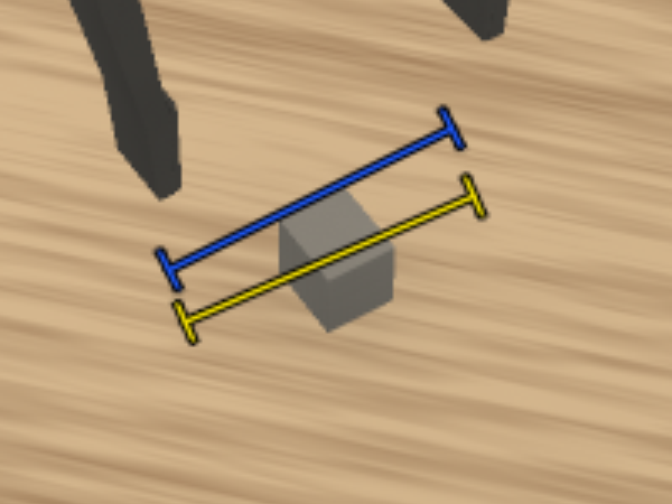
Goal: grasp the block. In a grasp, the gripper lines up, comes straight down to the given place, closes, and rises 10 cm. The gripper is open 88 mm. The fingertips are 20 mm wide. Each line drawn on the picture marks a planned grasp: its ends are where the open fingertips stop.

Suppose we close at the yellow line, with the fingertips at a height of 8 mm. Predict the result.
It's held firmly, and lifts cleanly.
